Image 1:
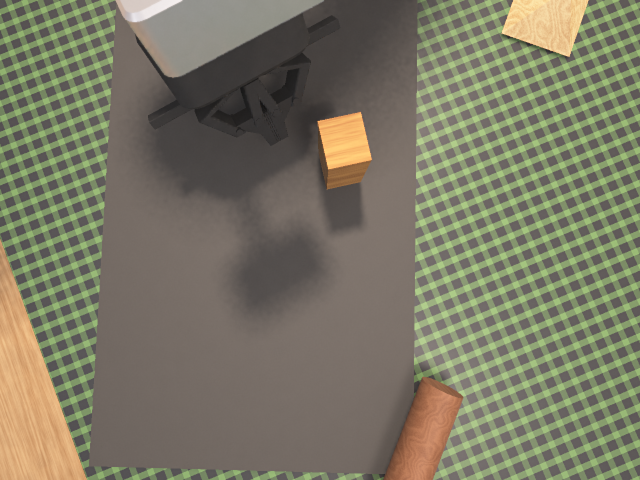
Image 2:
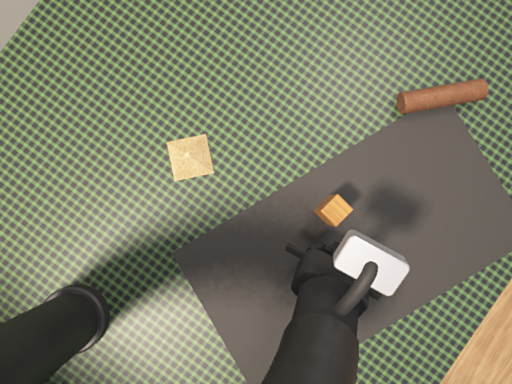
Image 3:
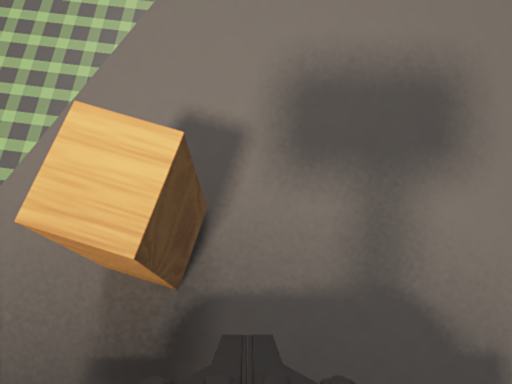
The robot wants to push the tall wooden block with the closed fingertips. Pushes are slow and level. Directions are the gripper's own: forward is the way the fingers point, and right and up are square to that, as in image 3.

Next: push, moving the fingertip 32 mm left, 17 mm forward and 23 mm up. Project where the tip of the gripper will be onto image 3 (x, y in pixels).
(144, 257)

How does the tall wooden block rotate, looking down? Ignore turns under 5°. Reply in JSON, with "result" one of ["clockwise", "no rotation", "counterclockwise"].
{"result": "clockwise"}

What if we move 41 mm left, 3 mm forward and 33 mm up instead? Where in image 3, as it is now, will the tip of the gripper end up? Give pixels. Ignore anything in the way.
(95, 246)

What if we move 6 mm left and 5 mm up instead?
(226, 342)

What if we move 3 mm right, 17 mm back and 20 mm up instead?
(260, 332)
